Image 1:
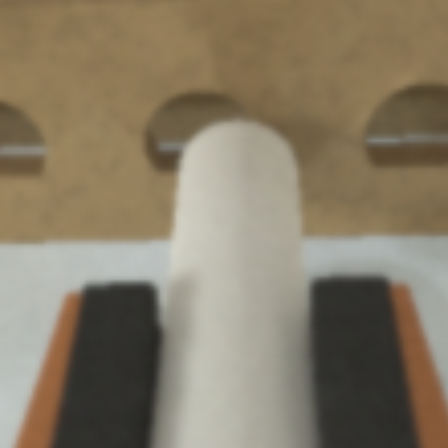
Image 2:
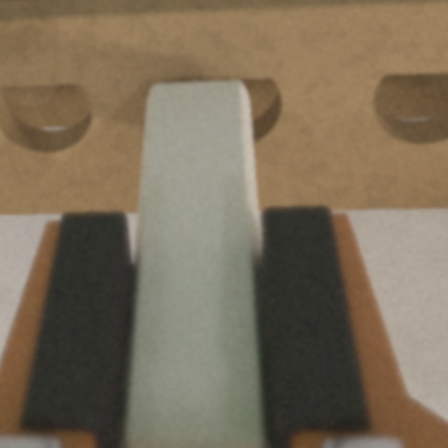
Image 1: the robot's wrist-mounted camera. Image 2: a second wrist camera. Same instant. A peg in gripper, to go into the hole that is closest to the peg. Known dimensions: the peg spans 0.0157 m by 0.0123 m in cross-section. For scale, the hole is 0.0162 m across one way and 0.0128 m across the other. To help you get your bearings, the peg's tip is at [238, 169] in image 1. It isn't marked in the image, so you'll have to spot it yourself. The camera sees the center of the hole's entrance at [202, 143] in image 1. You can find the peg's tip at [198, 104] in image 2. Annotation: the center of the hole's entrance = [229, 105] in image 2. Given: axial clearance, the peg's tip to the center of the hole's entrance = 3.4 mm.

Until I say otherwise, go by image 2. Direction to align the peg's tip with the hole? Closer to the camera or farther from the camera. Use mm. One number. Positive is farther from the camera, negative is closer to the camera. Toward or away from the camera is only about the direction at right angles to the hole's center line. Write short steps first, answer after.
Image 2: tip at [198, 104], hole at [229, 105]
Image 1: tip at [238, 169], hole at [202, 143]
Let g be the gap along the axis, d the offset away from image 2's camera, and s the offset to the right in image 2
s ≈ -4.9 mm
In image 2 it looks -0.4 mm out along the axis: 0.51 g + 0.86 d + 0.03 s = -0.4
In image 1 it looks 3.3 mm out along the axis: 0.5 g - 0.86 d + 0.08 s = 3.3
Solving: g = 3.4 mm, d = -2.3 mm
Answer: 2.3
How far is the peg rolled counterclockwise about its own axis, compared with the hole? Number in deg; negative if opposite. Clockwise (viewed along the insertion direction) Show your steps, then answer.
Across its tip, its midline runs from [152, 106] to [243, 102]
Matched to the hole, that would run from [152, 105] to [243, 103]
So it's rolled about 1° counterclockwise
Answer: 1
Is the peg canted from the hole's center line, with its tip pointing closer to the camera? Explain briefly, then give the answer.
If it were straight, the peg would be seen about 31° from end-on
It's seen about 33° from end-on
Its rear end leans 33 - 31 = 2° farther from the camera, so its tip points closer to the camera
Answer: Yes
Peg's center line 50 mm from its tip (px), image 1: [235, 420]
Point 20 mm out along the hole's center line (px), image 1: [197, 224]
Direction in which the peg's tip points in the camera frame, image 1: [0.10, -0.48, 0.87]
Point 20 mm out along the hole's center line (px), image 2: [233, 178]
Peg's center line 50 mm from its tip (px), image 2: [197, 347]
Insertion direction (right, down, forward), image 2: [0.09, -0.51, 0.85]
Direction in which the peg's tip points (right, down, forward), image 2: [0.09, -0.54, 0.84]
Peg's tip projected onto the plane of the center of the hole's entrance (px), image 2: [198, 93]
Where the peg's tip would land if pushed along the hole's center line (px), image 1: [238, 157]
